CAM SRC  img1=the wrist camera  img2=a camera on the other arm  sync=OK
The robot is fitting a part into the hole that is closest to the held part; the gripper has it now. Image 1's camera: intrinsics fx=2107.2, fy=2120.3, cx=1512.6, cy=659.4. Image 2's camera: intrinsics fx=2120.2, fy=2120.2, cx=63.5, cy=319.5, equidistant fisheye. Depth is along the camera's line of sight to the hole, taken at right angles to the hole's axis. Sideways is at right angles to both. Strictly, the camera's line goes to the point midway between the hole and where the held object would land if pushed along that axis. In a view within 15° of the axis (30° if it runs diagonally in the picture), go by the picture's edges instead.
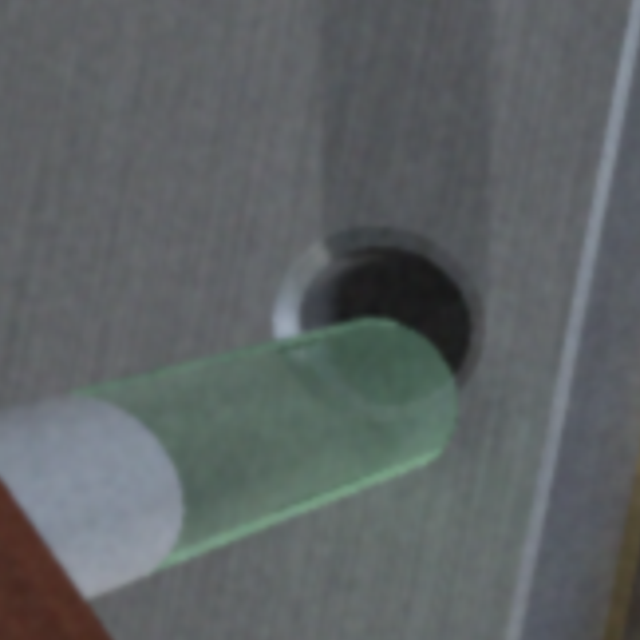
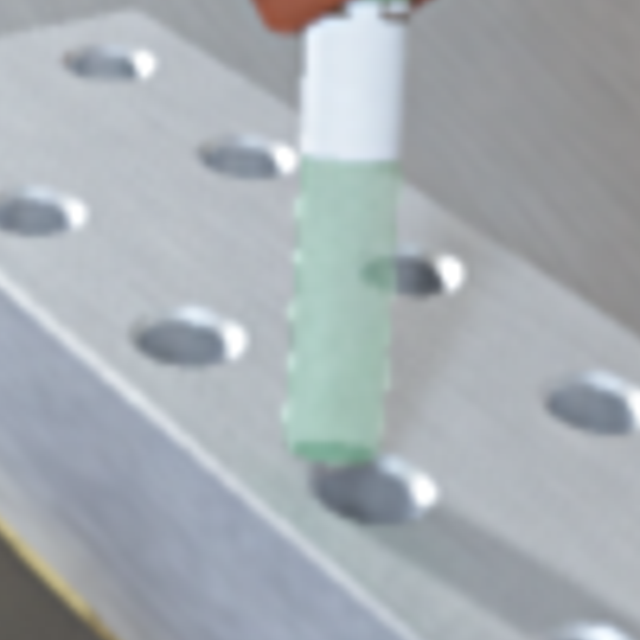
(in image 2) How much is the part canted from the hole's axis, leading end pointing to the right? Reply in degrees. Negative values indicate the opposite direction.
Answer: 4

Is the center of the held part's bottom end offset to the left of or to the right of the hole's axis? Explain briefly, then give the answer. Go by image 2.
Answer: Leading end at (332, 452), hole at (370, 487)
Gap along the axis ≈ 2.7 mm
Pushed straight in, it lands at (329, 470)
Its miss has a component of 43.5 px to the left
Scale that way ≈ 8.42 px/mm
Offset = 43.5 / 8.42 = 5.2 mm
So: left

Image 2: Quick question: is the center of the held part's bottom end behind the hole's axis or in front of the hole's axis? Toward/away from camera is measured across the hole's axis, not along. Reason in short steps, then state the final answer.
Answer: Image 2: leading end at (332, 452), hole at (370, 487)
Image 1: leading end at (388, 393), hole at (380, 323)
Let g be the gap along the axis, d the offset away from image 2's camera, and s the offset to the right in image 2
s ≈ -5.2 mm
In image 2 it looks 3.4 mm out along the axis: 0.82 g + 0.57 d + 0.01 s = 3.4
In image 1 it looks 4.6 mm across the axis (down is positive): 0.87 d - 0.5 s = 4.6
Solving: g = 2.6 mm, d = 2.3 mm
So: behind

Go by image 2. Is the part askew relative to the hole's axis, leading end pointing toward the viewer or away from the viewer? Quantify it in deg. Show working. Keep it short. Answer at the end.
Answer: If it were straight, the part would be seen about 56° from end-on
It's seen about 76° from end-on
Its rear end leans 76 - 56 = 20° away from the viewer, so its leading end points toward the viewer
So: toward, 20°

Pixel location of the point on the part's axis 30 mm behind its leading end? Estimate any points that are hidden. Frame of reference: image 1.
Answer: (140, 473)

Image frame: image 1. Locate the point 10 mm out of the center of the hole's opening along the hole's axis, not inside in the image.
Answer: (342, 306)

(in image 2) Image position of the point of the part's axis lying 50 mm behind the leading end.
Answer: (358, 27)

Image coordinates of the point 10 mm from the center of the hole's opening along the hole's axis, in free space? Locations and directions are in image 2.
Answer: (382, 417)

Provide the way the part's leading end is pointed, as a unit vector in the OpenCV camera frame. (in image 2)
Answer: [-0.04, 0.98, 0.19]

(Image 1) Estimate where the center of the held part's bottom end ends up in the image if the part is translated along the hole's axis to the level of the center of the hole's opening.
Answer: (397, 396)

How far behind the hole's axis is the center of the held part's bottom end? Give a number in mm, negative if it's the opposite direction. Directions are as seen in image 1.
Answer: -3.1

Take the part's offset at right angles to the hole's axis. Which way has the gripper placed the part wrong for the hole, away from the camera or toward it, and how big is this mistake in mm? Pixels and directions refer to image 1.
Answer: Toward the camera, 3.1 mm.
